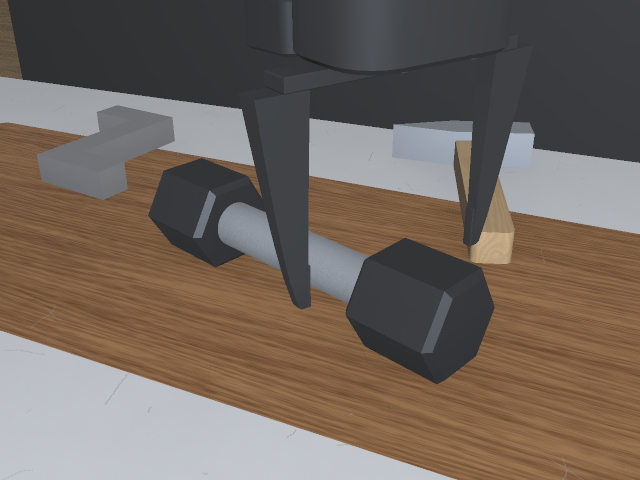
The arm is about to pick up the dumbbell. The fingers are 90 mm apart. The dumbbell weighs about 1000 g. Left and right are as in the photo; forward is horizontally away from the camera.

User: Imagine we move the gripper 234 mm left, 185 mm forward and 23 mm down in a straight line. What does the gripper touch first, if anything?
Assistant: The Z-shaped steel part
